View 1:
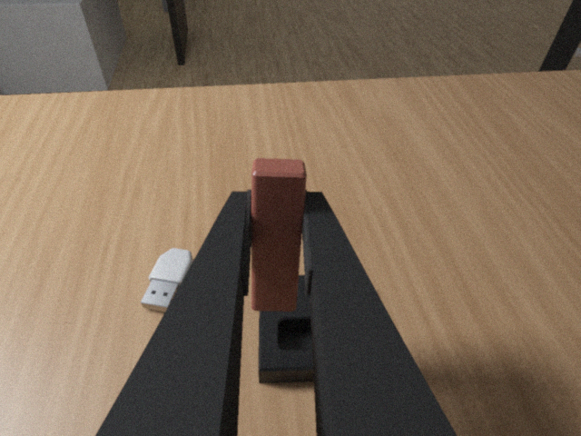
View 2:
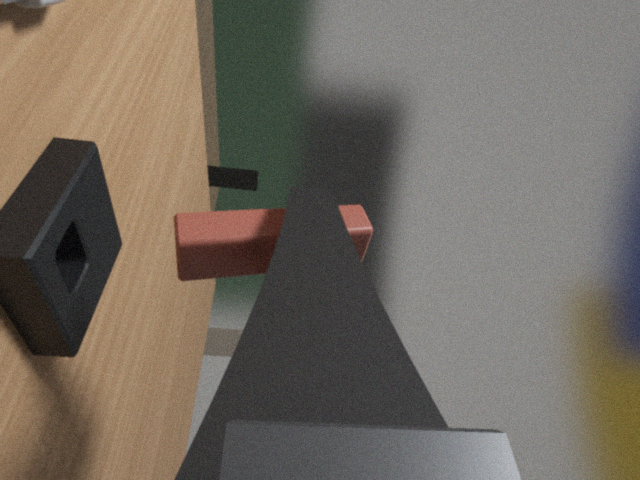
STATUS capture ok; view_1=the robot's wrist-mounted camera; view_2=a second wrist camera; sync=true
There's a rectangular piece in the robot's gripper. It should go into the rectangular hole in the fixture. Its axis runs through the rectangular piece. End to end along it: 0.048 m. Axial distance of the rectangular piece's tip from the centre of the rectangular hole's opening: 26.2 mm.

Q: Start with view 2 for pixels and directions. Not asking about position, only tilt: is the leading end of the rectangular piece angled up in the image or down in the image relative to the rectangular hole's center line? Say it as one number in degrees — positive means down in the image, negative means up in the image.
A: 10
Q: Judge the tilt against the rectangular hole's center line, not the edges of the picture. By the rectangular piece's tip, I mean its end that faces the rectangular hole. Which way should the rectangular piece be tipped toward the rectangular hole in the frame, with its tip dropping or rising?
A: rising
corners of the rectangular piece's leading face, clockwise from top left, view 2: [173, 215], [176, 252], [177, 279], [175, 243]
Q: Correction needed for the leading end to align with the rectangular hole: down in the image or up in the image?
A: down
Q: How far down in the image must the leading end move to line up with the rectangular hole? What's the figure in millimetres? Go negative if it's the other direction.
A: 4.5
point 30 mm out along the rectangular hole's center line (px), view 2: [196, 268]
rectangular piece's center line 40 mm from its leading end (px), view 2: [334, 236]
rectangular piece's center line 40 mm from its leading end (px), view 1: [278, 192]
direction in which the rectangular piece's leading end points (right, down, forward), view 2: [-0.95, 0.07, -0.31]
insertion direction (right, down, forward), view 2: [-0.99, -0.09, -0.11]
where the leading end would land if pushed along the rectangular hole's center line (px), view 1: [274, 340]
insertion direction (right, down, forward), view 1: [-0.02, 0.70, 0.71]
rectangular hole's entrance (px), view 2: [74, 258]
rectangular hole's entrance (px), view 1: [300, 333]
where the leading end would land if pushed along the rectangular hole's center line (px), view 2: [58, 237]
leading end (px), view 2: [175, 248]
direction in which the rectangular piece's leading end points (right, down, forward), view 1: [-0.05, 0.86, 0.51]
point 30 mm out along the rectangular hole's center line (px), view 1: [304, 287]
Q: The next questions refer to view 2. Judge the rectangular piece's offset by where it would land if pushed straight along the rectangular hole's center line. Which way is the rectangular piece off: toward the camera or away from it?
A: Toward the camera, 9.3 mm.
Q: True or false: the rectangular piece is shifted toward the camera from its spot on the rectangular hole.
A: True
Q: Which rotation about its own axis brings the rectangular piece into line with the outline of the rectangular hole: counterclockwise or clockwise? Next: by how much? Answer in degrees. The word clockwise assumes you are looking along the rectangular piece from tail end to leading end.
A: counterclockwise, 1°
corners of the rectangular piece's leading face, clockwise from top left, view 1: [254, 291], [292, 292], [293, 311], [253, 310]
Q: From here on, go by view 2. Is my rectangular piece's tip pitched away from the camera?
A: No.
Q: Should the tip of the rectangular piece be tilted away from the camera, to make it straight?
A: Yes
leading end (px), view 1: [273, 301]
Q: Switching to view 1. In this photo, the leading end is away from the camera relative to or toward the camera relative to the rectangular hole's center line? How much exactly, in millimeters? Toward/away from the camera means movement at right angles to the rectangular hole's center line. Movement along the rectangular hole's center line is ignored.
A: toward, 3.3 mm
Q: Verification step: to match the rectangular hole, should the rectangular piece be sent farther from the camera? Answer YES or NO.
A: YES
